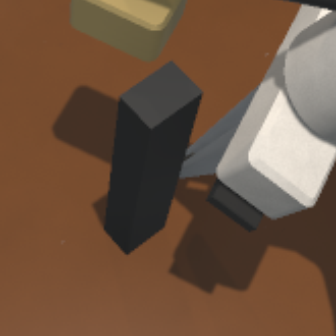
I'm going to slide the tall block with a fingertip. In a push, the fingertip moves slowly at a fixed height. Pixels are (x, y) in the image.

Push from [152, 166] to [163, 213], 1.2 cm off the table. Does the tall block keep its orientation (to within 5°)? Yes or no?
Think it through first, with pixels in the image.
In the image, it goes mostly down.
The center of mass is at [145, 171]. Projected to the push's height, it's at [136, 218].
The push's line passes right of the center of mass.
Pushing down, right of the center of mass, turns it clockwise.
Answer: No
